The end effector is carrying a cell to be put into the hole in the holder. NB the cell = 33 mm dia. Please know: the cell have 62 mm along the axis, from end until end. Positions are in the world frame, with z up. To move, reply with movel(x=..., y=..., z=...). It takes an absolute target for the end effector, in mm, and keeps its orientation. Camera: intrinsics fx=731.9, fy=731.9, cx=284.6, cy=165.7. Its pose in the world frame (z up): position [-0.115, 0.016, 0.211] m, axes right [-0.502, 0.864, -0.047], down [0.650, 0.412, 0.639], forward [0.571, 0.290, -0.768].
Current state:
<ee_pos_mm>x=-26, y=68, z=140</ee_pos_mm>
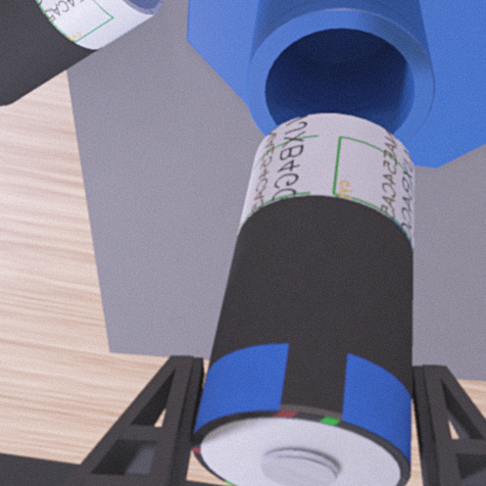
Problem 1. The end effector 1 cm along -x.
movel(x=-36, y=68, z=140)
